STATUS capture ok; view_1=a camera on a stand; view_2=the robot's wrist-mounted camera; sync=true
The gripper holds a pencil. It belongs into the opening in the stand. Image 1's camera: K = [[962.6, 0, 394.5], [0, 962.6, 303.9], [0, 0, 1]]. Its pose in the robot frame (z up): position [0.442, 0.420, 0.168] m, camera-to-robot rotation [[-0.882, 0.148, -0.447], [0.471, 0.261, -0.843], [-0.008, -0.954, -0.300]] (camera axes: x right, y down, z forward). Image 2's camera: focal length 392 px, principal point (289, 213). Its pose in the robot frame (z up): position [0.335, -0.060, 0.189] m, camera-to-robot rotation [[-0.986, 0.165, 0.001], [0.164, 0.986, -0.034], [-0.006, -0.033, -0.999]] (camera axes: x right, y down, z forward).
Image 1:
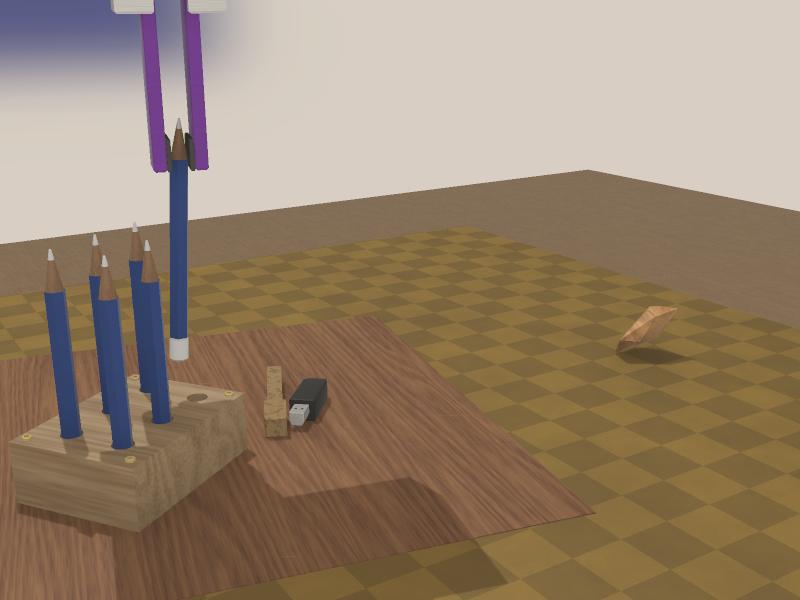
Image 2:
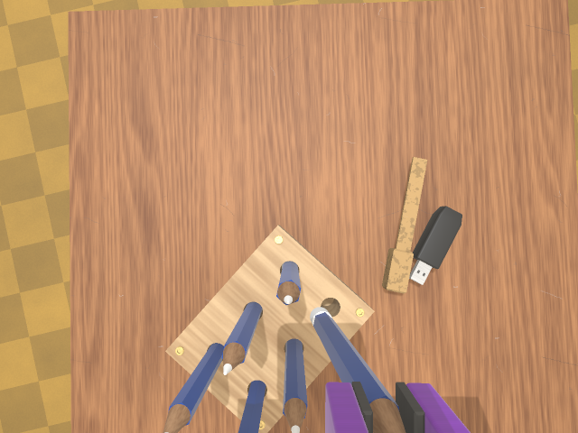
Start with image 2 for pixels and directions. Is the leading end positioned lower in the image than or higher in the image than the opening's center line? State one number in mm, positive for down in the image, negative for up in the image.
-0.1
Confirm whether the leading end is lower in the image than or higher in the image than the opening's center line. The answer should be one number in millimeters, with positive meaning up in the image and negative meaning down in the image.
0.1
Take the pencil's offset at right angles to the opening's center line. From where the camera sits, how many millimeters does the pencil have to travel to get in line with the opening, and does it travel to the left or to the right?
7.3 mm, to the right
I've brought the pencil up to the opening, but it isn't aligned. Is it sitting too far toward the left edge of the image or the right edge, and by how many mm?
The left edge, 7.3 mm
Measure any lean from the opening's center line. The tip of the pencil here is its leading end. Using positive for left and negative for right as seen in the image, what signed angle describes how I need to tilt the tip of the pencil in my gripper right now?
-4°
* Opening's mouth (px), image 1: (197, 397)
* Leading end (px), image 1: (179, 358)
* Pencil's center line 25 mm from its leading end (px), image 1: (179, 309)
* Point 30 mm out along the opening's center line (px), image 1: (193, 340)
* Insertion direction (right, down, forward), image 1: [0.01, 0.95, 0.30]
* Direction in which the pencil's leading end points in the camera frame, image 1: [-0.06, 0.96, 0.28]
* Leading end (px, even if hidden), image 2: (319, 316)
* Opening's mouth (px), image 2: (330, 307)
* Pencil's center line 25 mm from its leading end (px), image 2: (328, 330)
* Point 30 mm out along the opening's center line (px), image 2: (337, 321)
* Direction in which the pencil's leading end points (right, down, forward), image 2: [-0.07, 0.03, 1.00]
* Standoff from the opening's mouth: 21.2 mm
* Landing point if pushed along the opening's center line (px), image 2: (316, 307)
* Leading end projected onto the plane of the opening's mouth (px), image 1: (182, 399)
